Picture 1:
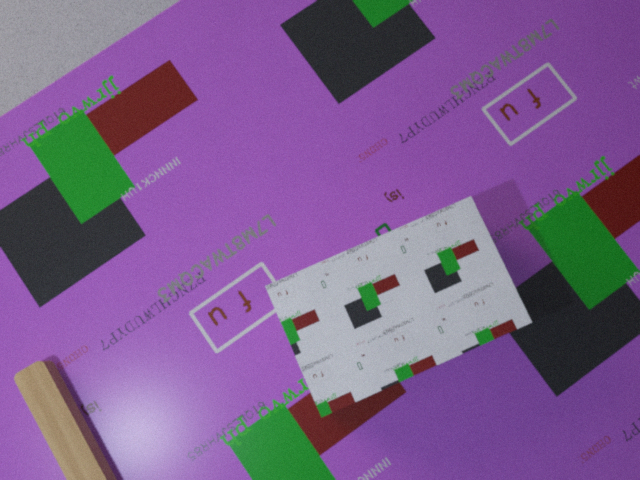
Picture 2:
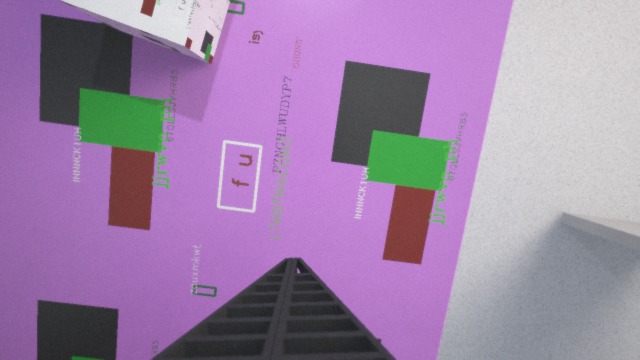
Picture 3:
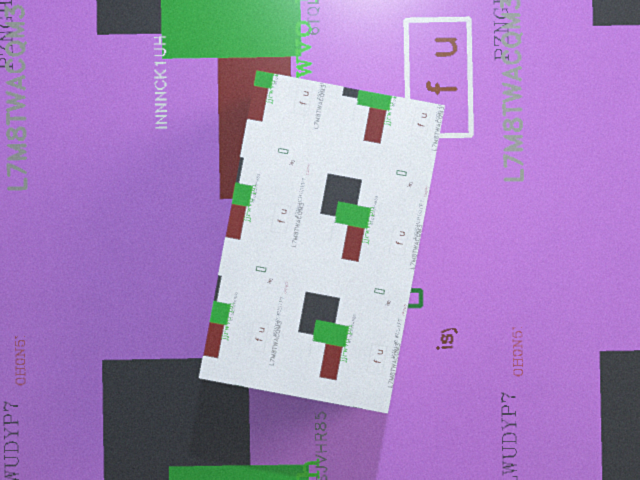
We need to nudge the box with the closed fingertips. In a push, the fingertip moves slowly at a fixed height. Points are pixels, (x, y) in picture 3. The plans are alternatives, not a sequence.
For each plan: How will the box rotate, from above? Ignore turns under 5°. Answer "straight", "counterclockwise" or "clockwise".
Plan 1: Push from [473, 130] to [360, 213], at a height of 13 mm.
counterclockwise
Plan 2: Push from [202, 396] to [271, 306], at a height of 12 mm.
straight
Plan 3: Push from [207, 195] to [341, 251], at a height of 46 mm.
straight
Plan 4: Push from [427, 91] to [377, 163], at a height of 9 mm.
straight
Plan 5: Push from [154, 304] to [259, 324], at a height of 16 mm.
counterclockwise
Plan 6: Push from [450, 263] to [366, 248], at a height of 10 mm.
straight
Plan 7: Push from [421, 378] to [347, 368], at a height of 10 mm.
clockwise
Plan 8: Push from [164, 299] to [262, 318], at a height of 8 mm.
counterclockwise
